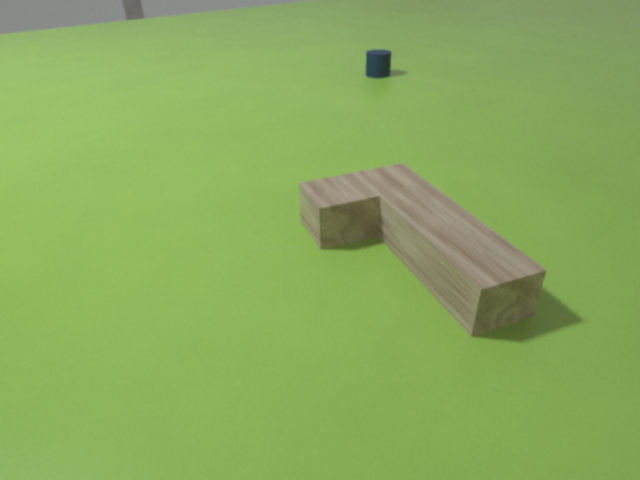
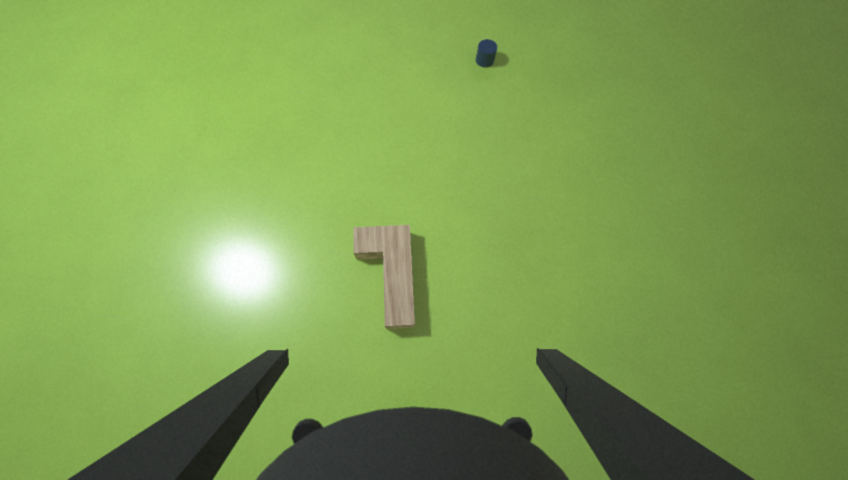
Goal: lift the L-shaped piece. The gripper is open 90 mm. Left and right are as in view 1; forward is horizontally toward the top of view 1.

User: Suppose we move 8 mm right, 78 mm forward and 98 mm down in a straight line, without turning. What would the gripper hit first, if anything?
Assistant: Nothing
